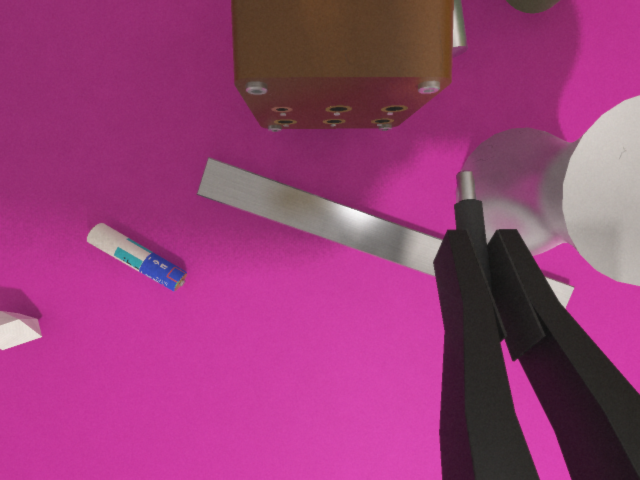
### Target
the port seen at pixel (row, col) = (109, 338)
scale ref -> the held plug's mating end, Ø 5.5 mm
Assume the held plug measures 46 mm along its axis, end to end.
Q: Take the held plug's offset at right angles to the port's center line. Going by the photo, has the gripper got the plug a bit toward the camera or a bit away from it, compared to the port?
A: A bit away from the camera, 12.1 mm.
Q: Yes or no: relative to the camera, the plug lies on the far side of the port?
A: Yes
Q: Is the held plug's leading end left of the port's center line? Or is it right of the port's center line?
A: Right
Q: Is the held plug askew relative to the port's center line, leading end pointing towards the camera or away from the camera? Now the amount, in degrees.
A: Away, 17°
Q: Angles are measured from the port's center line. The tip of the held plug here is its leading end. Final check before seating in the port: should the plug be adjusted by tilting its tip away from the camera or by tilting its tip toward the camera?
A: It should be adjusted by tilting its tip 17° toward the camera.
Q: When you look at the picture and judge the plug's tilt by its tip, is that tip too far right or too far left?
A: The tip is too far left.
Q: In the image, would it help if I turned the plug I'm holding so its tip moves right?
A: Yes
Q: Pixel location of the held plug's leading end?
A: [464, 172]
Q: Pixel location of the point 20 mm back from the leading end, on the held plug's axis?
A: [470, 230]
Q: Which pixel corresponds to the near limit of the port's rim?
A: [336, 106]
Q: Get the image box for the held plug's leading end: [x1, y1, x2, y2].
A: [458, 169, 470, 174]
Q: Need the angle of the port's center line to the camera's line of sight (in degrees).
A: 76°
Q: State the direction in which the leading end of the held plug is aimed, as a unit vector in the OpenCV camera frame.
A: [-0.02, -0.98, 0.19]
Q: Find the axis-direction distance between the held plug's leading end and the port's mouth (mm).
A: 20.3 mm
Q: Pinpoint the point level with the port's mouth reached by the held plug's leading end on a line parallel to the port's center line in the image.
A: [466, 109]
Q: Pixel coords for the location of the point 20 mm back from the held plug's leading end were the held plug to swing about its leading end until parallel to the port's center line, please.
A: [462, 231]
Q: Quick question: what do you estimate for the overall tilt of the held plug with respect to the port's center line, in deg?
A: 17°
